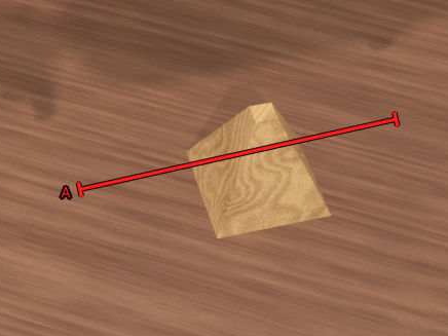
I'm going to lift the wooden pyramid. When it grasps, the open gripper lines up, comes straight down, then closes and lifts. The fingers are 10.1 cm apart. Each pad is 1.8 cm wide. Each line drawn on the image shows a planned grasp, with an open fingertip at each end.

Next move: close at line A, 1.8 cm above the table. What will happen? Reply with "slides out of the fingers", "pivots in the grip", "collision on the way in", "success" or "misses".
success
